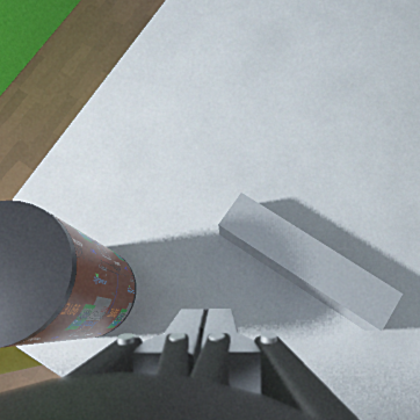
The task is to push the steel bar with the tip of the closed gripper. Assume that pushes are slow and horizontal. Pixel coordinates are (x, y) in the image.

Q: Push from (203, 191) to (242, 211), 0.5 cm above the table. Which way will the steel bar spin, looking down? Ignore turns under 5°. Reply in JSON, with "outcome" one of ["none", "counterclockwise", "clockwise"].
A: {"outcome": "none"}
